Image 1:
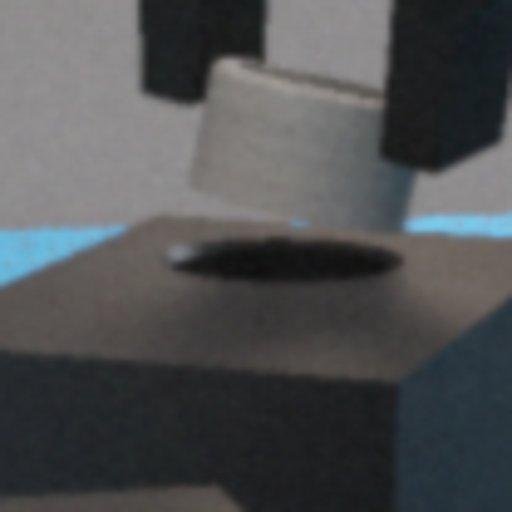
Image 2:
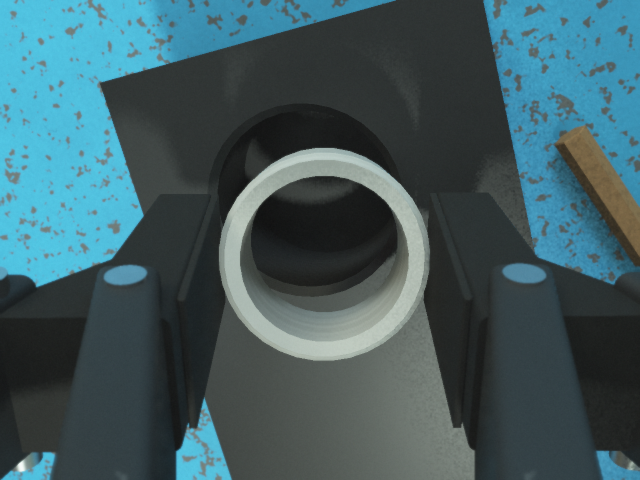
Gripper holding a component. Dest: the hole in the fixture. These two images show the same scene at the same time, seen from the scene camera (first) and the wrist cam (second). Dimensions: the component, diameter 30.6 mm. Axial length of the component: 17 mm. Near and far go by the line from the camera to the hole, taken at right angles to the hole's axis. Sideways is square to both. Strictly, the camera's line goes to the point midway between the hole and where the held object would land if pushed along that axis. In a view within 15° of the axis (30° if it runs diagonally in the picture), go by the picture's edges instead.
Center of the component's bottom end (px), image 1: [296, 206]
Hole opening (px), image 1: [282, 259]
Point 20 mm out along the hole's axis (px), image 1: [283, 117]
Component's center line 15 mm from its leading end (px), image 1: [319, 100]
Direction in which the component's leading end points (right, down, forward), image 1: [-0.21, 0.96, 0.19]
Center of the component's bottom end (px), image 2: [324, 240]
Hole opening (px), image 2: [304, 203]
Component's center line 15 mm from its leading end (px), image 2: [324, 257]
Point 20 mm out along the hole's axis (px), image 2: [280, 237]
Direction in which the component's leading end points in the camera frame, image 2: [0.01, -0.15, 0.99]
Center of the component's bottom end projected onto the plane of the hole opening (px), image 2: [331, 226]
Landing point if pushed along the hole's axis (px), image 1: [295, 267]

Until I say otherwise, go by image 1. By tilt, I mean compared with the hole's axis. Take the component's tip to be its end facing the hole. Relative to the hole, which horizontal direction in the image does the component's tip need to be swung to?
Right

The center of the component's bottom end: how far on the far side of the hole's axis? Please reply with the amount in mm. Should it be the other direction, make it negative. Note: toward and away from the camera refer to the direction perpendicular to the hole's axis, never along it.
-5.9

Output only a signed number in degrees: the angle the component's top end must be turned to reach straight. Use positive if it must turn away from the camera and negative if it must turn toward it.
-2

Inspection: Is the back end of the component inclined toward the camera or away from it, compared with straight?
The back end is inclined 2° away from the camera.

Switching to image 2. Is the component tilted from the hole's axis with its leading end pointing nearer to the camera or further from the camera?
Further

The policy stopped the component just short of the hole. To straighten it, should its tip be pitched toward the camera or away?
Its tip should be pitched toward the camera.
